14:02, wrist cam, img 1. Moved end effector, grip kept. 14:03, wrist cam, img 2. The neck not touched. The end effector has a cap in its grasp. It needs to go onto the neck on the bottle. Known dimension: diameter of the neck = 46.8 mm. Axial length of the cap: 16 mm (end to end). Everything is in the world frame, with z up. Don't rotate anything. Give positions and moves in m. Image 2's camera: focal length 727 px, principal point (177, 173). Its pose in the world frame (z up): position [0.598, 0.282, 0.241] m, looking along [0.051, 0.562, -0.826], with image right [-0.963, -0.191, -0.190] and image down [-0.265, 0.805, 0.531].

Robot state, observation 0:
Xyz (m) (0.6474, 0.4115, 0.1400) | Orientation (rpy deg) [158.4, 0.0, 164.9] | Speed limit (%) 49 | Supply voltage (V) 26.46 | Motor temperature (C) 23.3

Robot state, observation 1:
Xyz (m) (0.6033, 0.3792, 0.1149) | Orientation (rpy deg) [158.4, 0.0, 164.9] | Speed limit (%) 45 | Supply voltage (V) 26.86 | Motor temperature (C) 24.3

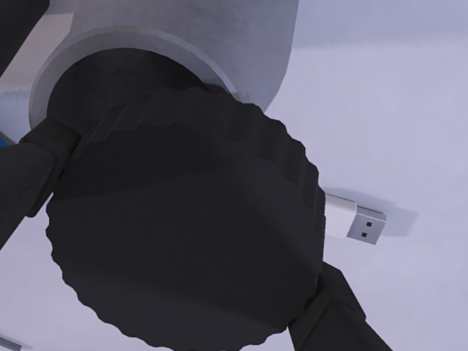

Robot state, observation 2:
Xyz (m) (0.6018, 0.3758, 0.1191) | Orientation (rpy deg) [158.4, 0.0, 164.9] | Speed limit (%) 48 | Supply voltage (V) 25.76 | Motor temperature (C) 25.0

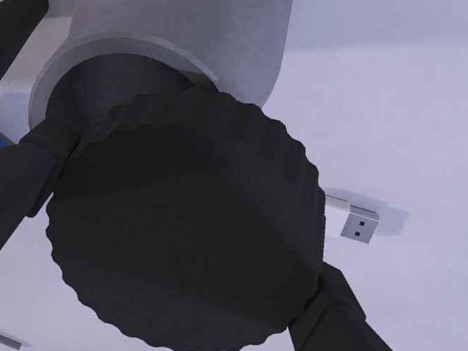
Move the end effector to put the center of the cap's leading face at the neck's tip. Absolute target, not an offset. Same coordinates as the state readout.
(0.6188, 0.3684, 0.1114)
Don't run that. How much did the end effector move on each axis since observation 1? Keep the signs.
(-0.0015, -0.0034, 0.0042)
